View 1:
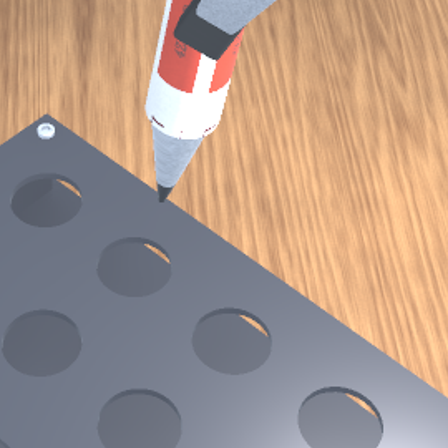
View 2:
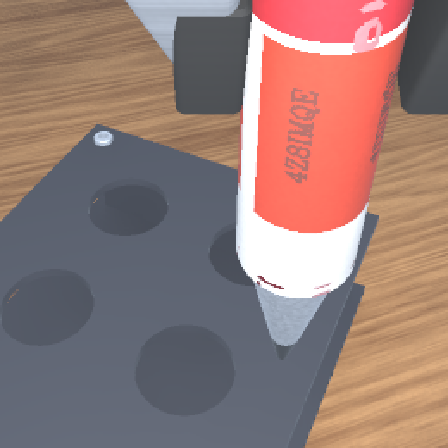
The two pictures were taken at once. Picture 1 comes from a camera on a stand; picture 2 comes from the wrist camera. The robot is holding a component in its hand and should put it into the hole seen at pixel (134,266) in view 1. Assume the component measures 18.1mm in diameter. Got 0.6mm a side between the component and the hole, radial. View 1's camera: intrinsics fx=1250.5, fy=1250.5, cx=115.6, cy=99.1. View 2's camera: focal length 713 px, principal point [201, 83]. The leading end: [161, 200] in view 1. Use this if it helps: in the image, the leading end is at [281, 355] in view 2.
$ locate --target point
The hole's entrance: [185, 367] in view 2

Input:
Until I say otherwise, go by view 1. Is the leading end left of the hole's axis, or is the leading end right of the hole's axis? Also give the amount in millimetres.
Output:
right, 6.4 mm
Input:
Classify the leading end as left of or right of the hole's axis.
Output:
right
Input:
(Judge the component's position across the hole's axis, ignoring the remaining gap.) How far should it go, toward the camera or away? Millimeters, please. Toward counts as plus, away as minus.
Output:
+16.9 mm
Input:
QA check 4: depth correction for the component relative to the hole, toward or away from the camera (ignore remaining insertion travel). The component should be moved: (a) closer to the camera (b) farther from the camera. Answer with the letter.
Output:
a
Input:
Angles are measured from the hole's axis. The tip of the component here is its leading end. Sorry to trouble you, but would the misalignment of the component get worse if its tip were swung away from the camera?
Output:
Yes
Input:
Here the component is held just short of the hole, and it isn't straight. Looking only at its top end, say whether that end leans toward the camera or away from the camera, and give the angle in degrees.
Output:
Toward the camera, 2.7°
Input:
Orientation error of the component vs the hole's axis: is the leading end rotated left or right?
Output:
left
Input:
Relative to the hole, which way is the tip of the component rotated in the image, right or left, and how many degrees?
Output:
Left, 6.7 degrees
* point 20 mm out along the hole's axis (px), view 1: [135, 214]
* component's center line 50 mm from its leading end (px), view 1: [193, 65]
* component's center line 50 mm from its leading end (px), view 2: [303, 178]
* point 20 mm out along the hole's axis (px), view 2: [183, 300]
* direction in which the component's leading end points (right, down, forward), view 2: [0.02, 0.74, 0.67]
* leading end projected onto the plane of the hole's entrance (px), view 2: [279, 376]
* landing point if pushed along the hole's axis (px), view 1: [160, 216]
